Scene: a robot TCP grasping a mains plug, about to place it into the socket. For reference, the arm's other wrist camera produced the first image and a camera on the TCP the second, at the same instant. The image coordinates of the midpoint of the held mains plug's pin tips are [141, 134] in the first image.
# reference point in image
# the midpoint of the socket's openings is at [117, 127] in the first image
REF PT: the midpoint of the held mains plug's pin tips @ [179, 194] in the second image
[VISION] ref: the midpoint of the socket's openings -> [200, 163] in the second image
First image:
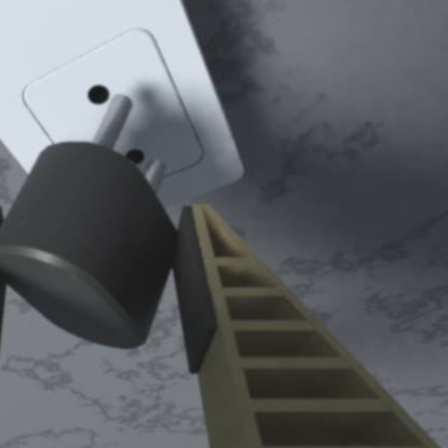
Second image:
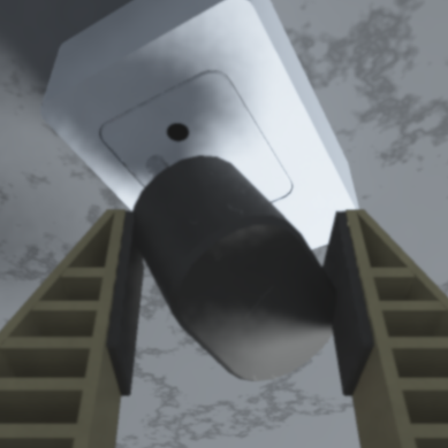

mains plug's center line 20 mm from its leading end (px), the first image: [109, 208]
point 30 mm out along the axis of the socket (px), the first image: [125, 221]
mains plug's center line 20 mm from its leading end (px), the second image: [213, 241]
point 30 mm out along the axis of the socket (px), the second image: [200, 269]
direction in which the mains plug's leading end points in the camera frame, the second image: [-0.37, -0.55, 0.75]
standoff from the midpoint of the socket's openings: 6.7 mm
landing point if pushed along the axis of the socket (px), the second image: [180, 173]
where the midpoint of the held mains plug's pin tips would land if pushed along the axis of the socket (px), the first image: [139, 116]
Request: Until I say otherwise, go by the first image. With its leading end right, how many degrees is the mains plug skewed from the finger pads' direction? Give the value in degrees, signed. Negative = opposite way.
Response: 22
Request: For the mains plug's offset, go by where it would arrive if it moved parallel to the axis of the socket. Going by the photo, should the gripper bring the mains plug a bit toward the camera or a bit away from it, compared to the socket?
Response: A bit away from the camera, 2.2 mm.
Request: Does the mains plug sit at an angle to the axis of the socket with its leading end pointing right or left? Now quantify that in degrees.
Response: 24° right
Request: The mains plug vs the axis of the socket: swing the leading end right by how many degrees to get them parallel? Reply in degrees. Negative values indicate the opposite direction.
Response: -24
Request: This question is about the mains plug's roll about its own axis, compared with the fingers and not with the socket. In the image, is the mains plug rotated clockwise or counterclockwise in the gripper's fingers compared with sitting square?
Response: counterclockwise
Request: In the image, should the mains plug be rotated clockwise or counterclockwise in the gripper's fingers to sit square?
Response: clockwise
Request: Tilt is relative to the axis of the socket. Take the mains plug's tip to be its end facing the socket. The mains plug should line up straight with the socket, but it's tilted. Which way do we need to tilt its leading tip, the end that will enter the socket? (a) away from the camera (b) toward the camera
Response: a
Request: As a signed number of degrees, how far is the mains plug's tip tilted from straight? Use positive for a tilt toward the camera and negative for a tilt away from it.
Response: +11°
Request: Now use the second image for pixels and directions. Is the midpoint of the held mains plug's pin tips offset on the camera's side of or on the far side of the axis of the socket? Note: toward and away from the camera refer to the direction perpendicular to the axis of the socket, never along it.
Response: far side
